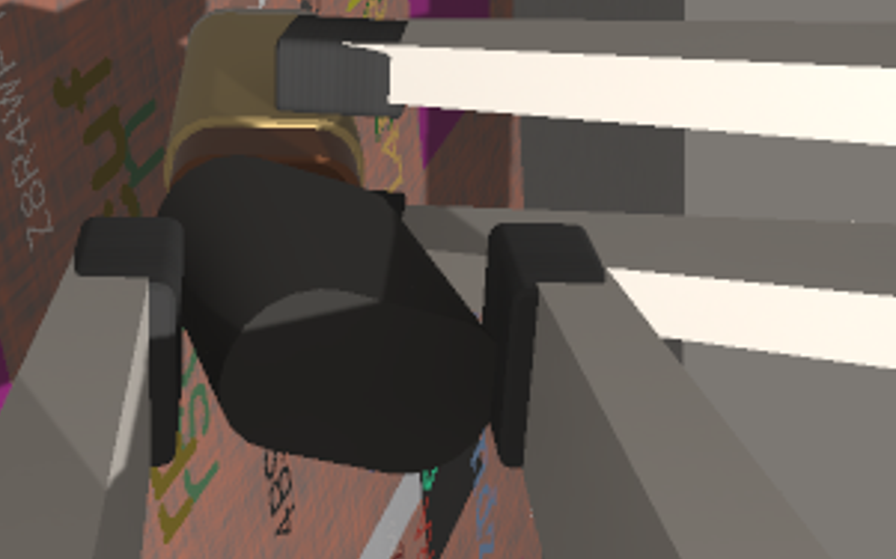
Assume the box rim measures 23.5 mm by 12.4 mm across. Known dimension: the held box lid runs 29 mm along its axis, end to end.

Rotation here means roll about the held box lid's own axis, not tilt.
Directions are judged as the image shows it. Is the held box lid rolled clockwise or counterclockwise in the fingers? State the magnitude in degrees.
22.2° clockwise
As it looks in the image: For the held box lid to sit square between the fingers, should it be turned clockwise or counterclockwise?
counterclockwise
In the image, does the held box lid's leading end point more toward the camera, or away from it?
away
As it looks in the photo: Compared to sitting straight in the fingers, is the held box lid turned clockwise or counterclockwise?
clockwise
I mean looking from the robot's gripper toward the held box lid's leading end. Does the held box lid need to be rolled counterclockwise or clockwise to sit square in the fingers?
counterclockwise
